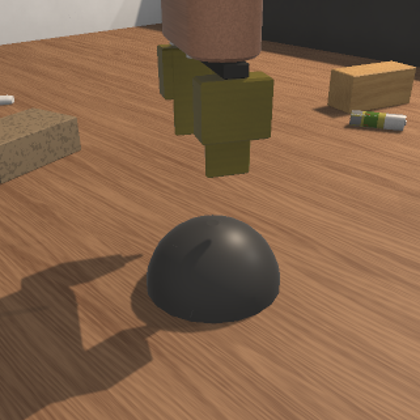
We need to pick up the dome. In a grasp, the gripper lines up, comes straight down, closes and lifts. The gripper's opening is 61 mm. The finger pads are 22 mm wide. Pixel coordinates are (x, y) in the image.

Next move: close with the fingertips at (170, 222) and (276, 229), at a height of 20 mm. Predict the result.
It slips out of the fingers as they lift.
